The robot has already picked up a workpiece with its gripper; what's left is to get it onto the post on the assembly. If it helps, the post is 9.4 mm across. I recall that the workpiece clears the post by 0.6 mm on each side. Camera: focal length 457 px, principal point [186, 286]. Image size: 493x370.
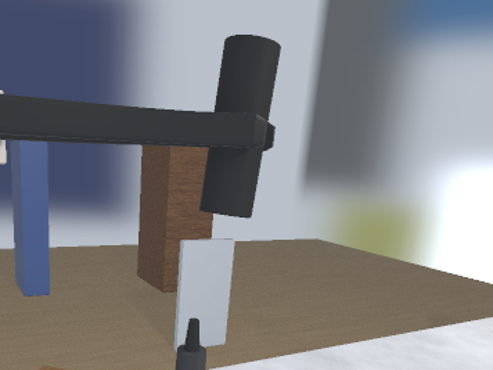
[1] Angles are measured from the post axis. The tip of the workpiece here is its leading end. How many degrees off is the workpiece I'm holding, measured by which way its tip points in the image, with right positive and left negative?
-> -4°
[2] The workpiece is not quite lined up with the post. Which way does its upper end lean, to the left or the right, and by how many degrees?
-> To the right, 4°
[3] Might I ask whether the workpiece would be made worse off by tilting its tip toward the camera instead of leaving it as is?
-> Yes
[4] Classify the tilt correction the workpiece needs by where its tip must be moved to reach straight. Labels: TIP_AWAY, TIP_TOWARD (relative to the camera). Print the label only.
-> TIP_AWAY
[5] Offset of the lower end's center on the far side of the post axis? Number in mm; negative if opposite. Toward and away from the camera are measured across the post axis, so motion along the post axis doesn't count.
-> 0.6
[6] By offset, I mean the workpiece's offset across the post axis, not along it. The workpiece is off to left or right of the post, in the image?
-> Right
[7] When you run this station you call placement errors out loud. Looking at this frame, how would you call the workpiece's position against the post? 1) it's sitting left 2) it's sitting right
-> 2
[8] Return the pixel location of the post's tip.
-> [194, 319]
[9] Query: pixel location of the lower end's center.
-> [225, 214]
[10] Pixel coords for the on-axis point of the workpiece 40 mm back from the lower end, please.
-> [251, 52]
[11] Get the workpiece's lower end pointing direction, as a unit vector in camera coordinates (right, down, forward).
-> [-0.14, 0.97, 0.21]
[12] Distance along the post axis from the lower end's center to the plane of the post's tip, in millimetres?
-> 30.2 mm
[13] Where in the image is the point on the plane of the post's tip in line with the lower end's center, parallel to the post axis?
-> [215, 320]
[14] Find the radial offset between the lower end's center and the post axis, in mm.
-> 6.2 mm
